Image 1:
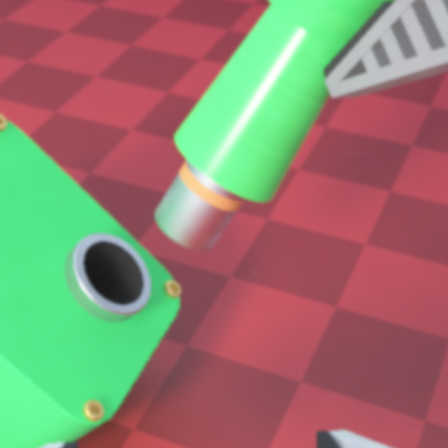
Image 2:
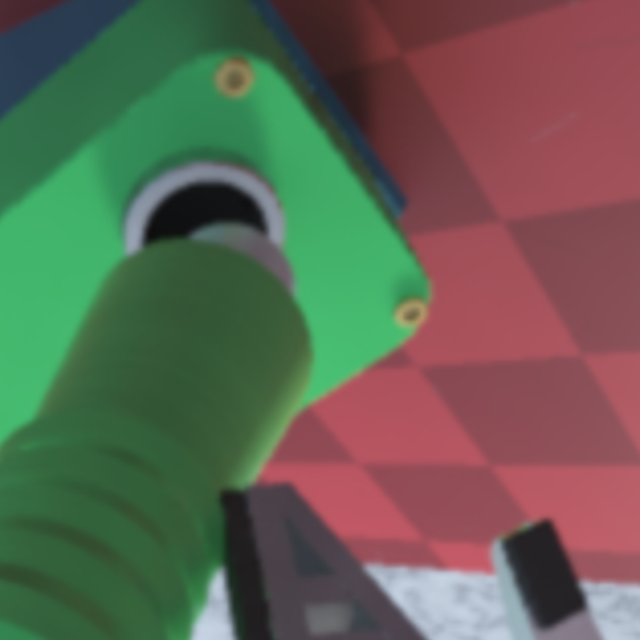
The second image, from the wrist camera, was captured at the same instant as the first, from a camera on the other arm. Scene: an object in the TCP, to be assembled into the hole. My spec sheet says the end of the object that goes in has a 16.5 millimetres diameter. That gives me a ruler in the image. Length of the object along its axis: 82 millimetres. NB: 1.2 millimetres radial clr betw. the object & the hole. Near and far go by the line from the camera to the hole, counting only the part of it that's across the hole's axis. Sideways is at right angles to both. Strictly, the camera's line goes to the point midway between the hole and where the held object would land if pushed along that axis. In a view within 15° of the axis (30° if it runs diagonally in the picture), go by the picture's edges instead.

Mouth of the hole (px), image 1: (114, 272)
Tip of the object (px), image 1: (182, 231)
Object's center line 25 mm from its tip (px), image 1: (237, 145)
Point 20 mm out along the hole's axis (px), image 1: (157, 235)
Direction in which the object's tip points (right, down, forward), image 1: [-0.50, 0.69, 0.53]
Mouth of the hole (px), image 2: (205, 239)
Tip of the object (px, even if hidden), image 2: (233, 283)
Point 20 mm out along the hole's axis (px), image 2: (225, 311)
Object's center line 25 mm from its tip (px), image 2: (184, 372)
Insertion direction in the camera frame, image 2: [-0.10, -0.66, 0.74]
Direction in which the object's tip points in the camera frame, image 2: [0.27, -0.56, 0.79]
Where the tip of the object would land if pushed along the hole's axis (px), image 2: (209, 202)
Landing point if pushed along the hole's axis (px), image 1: (132, 273)
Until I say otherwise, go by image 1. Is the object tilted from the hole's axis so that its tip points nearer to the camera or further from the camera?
Nearer
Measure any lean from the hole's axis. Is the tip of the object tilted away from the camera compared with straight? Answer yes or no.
no
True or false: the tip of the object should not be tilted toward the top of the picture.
False
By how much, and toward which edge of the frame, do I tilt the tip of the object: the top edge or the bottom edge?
16° toward the top edge
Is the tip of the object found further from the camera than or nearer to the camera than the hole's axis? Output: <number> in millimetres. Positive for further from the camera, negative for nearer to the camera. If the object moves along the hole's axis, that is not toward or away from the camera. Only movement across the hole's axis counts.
5.0
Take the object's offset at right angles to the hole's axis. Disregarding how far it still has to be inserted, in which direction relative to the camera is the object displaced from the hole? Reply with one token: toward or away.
away
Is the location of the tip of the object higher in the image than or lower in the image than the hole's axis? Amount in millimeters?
3.1 mm lower
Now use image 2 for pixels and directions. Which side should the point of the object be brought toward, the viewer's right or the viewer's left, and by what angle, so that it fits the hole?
The viewer's left, 19°
